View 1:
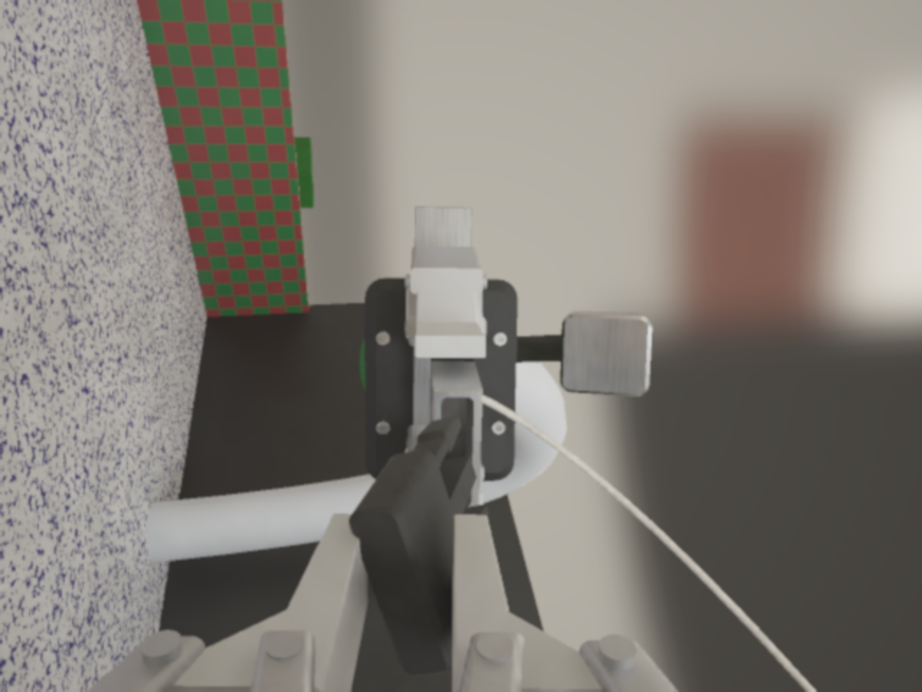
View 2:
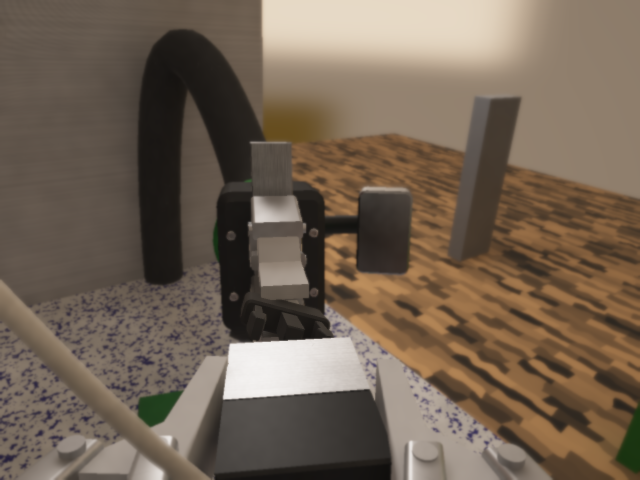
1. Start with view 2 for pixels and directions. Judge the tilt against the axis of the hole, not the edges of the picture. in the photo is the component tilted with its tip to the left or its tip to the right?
right
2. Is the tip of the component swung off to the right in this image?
Yes.
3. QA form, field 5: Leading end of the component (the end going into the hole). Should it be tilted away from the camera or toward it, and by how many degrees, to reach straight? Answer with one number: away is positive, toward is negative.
15°
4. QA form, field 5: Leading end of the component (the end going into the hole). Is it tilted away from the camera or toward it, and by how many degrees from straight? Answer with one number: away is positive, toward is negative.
-15°
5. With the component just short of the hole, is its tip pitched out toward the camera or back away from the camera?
Out toward the camera
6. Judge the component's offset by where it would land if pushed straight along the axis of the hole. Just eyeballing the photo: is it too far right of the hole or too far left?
It's too far right.
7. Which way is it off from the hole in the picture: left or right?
Right
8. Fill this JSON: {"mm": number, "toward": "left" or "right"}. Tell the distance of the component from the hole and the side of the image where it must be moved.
{"mm": 1.4, "toward": "left"}
